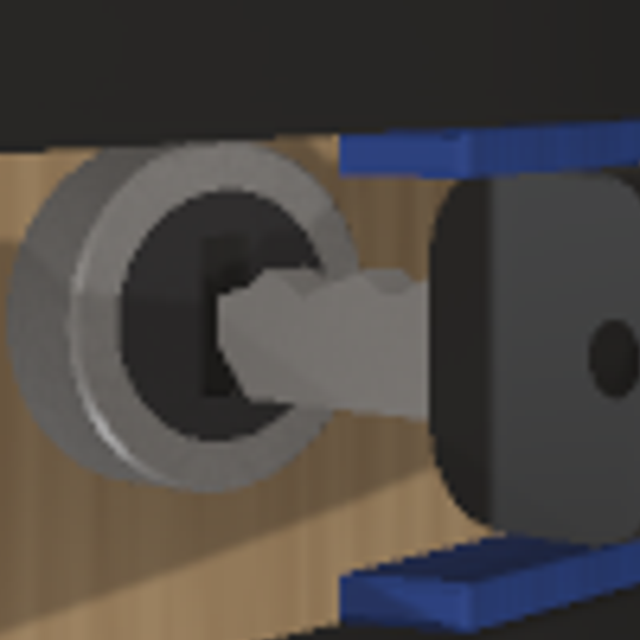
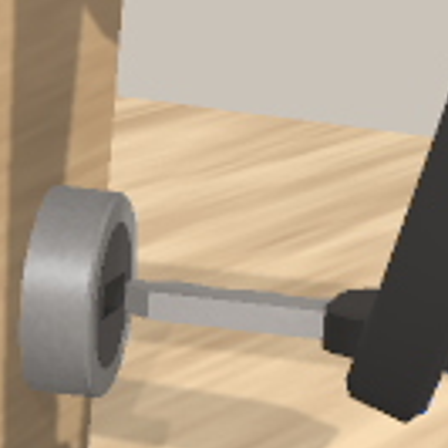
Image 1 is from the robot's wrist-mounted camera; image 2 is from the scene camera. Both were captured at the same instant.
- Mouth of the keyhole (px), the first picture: [225, 315]
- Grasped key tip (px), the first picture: [237, 317]
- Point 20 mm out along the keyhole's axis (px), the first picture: [439, 336]
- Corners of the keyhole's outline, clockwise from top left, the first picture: [199, 236], [250, 233], [250, 393], [199, 398]
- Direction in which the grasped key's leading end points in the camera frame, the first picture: [-0.70, 0.02, 0.71]
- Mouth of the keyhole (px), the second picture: [113, 295]
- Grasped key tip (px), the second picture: [128, 295]
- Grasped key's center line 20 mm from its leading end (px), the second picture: [327, 318]
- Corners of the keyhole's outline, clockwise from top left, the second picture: [103, 285], [125, 270], [123, 305], [101, 320]
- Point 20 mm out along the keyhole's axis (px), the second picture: [312, 319]
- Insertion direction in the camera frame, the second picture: [-0.97, -0.09, 0.23]
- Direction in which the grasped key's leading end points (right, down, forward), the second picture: [-0.97, -0.09, 0.23]
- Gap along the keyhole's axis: 0.15 cm
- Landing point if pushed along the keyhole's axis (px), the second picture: [113, 293]
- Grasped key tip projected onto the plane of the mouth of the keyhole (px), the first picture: [222, 316]
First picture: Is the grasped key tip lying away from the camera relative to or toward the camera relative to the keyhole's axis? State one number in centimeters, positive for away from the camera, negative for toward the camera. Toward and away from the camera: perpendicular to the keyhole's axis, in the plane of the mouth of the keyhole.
-0.02
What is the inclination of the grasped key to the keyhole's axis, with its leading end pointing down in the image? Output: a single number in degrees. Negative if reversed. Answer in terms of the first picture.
0
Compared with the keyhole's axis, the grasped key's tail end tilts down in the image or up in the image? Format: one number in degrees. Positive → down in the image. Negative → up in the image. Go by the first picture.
0
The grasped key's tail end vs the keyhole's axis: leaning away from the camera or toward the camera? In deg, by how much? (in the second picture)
0°
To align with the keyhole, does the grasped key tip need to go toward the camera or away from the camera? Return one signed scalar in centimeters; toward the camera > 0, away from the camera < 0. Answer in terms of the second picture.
-0.01
